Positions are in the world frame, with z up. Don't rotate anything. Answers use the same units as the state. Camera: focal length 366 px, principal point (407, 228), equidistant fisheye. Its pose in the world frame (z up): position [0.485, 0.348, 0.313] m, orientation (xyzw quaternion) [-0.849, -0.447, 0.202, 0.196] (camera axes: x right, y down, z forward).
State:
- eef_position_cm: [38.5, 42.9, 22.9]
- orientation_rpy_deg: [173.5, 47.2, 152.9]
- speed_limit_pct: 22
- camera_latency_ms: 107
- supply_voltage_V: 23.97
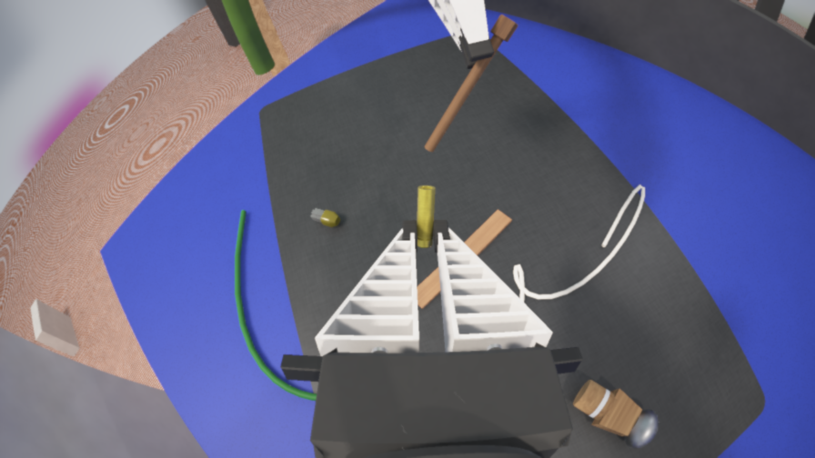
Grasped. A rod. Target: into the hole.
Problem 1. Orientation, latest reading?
[173.5, 47.2, 152.9]
